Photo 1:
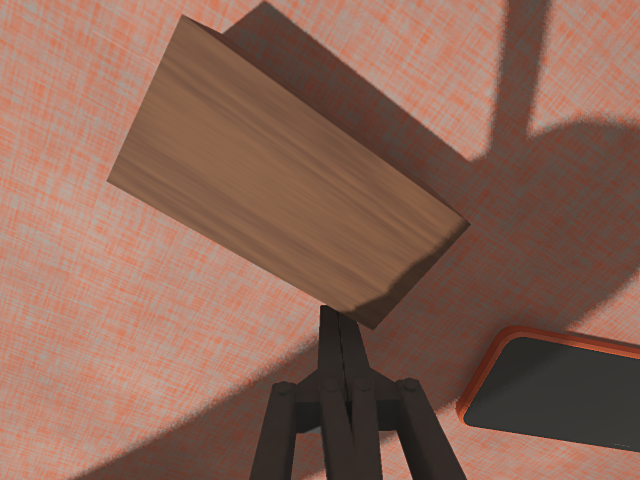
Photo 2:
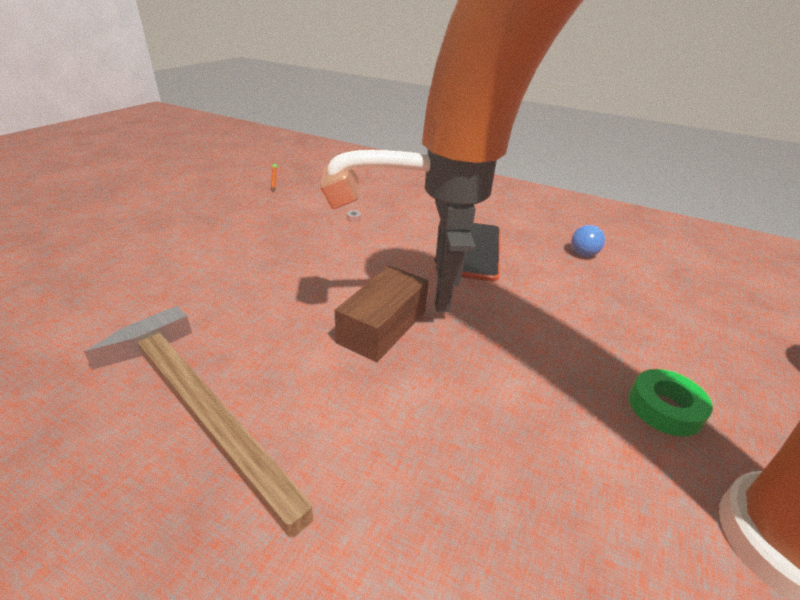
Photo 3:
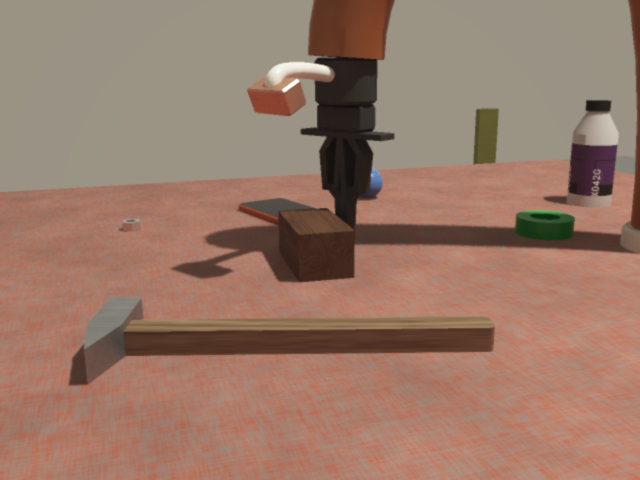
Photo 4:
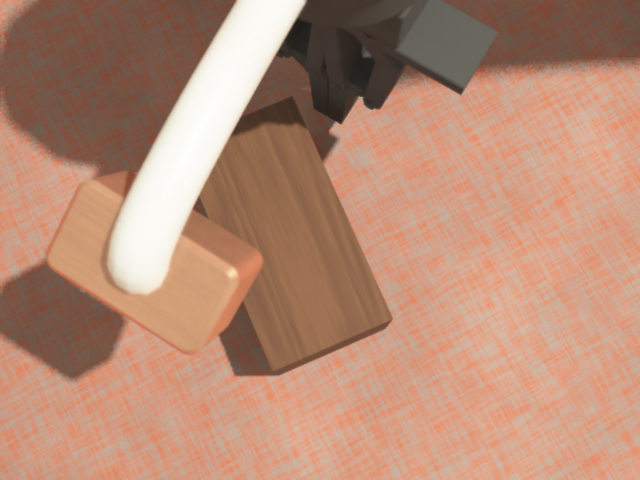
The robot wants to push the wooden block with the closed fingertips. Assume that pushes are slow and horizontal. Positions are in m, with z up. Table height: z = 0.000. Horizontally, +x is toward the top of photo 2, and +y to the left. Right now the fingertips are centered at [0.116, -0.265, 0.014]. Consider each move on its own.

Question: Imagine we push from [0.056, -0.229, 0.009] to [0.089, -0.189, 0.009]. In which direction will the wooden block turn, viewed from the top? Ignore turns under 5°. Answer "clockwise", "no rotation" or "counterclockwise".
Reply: clockwise

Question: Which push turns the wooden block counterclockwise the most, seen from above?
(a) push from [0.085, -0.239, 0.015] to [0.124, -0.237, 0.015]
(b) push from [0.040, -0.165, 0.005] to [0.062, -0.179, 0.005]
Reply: (a)

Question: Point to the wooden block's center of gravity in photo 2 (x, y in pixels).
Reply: [383, 310]

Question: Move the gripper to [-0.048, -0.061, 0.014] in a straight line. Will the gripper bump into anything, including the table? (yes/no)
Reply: yes

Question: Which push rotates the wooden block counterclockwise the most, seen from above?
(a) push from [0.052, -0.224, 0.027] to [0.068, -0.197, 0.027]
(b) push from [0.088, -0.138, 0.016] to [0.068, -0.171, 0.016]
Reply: (b)

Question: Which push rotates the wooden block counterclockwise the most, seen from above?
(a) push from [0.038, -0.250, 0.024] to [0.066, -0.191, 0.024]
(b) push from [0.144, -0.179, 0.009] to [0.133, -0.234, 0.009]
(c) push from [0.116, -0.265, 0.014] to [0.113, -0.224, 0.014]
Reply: (c)

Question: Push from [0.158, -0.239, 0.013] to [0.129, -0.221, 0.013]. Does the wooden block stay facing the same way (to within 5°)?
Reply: Yes.

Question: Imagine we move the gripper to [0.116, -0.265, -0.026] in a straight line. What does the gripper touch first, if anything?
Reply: The table

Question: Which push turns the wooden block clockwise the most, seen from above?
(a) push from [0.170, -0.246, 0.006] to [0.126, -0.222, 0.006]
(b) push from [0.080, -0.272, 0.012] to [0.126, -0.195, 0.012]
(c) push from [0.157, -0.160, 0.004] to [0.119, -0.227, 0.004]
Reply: (c)

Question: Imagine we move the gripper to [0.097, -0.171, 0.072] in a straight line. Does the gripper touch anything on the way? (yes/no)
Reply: yes

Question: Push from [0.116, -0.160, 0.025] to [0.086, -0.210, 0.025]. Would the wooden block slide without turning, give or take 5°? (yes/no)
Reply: no
